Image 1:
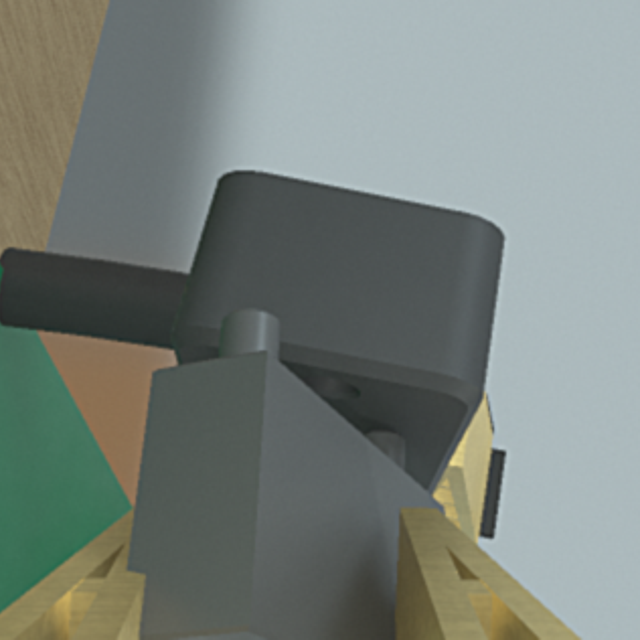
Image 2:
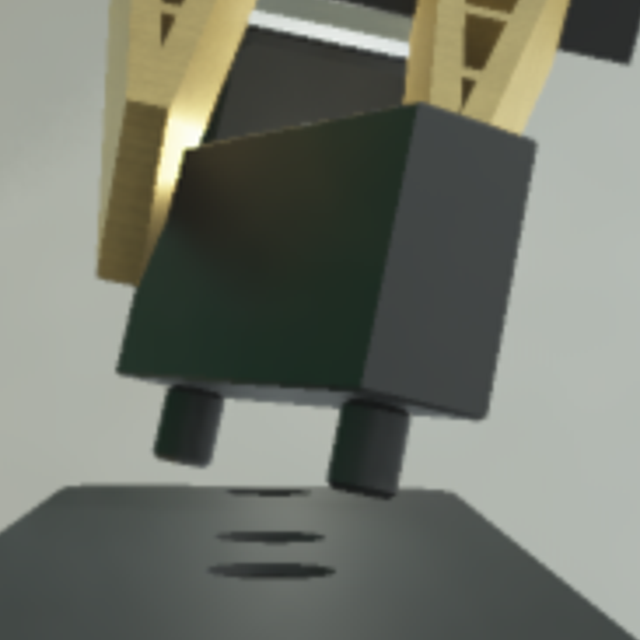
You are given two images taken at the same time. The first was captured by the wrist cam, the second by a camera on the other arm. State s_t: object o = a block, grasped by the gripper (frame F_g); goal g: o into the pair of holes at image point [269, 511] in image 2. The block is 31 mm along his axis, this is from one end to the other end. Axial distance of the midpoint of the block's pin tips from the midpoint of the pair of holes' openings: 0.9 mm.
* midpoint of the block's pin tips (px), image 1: (323, 383)
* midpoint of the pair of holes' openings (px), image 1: (325, 430)
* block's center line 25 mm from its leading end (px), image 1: (316, 621)
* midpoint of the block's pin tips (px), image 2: (261, 477)
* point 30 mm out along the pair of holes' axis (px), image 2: (282, 120)
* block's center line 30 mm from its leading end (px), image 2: (331, 150)
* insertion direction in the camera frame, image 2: [-0.02, 0.99, -0.14]
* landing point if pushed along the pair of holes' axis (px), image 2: (261, 488)
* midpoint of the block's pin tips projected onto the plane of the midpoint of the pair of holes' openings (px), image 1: (325, 376)
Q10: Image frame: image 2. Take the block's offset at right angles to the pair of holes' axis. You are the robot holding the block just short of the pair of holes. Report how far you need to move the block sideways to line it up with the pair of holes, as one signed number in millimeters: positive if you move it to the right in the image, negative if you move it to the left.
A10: +1 mm
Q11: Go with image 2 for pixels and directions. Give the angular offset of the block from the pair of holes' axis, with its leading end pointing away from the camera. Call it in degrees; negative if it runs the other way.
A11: -5
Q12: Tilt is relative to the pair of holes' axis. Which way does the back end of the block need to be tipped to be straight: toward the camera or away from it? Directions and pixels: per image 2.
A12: The back end needs to be tipped toward the camera.
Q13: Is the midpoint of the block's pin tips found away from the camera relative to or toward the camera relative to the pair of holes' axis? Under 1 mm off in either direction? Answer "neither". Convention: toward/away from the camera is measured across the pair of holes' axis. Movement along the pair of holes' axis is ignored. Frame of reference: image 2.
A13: away
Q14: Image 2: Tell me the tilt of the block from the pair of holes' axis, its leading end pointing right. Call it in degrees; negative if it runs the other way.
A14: -10
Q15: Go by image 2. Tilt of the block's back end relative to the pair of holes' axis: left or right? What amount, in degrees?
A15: right, 10 deg
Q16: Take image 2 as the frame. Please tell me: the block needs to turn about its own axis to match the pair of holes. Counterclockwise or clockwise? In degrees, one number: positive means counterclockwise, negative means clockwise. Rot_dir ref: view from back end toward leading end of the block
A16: -26
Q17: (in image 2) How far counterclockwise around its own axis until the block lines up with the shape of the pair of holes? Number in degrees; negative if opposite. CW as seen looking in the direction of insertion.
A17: -26
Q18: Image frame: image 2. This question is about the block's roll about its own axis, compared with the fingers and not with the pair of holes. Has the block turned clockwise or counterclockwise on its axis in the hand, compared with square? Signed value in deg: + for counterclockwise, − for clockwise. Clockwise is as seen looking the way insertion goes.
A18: +26
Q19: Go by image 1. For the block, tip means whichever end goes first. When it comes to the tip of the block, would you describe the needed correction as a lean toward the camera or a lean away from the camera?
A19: Toward
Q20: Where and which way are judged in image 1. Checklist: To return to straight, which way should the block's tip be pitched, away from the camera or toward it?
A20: The tip should be pitched 5° toward the camera.
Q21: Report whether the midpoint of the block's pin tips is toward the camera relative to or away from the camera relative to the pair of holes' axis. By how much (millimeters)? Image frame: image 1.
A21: toward, 22 mm
